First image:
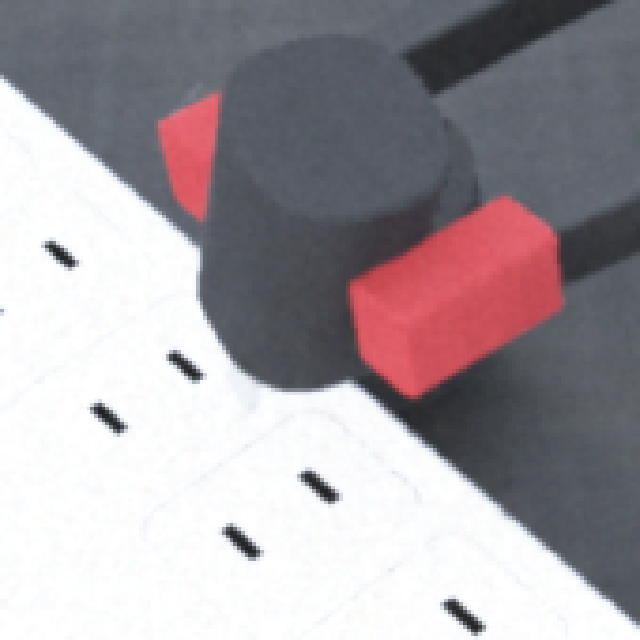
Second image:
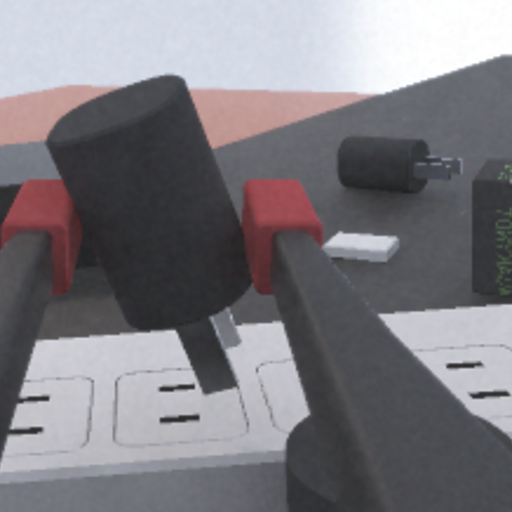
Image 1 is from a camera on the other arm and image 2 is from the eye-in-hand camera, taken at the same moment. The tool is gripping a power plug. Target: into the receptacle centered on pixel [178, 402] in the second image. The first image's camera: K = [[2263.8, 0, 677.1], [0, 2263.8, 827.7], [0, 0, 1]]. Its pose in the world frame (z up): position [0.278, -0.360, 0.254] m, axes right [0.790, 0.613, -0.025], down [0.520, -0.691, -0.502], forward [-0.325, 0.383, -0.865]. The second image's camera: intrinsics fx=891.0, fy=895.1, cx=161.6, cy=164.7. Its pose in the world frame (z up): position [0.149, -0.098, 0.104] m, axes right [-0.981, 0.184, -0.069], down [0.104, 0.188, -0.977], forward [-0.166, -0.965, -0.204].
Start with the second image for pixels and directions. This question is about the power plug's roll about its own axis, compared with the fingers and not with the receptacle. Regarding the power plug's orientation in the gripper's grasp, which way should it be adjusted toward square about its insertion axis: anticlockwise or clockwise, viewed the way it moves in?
Anticlockwise

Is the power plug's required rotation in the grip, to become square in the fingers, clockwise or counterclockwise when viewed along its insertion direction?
Counterclockwise

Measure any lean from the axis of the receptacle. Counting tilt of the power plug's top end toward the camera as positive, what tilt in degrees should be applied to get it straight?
-8°

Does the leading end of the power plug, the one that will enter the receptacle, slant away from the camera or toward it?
away

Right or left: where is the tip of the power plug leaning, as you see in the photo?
right

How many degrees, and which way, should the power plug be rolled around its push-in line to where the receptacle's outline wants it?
11° counterclockwise.

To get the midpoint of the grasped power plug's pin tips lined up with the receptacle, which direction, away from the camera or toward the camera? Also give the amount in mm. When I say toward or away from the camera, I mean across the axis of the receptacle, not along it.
Away, 9.4 mm

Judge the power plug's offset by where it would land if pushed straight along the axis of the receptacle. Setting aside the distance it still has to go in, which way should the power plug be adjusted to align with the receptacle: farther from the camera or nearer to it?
Farther

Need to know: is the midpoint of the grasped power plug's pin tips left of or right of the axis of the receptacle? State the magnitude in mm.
Right, 8.8 mm
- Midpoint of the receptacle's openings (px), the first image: [280, 514]
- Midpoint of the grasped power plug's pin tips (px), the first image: [285, 380]
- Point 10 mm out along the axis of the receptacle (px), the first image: [266, 464]
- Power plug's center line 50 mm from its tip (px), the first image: [337, 131]
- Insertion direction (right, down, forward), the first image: [0.03, 0.50, 0.86]
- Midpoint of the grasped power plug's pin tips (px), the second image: [224, 368]
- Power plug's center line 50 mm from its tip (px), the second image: [117, 114]
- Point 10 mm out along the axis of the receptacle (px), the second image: [174, 353]
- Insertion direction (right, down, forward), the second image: [0.07, 0.98, 0.20]
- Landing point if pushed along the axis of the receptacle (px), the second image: [227, 424]
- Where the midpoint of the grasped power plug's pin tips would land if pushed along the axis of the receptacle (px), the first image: [299, 436]

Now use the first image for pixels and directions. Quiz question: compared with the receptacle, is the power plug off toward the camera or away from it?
Away from it

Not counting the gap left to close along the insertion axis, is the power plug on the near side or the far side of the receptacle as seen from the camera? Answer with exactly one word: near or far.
far
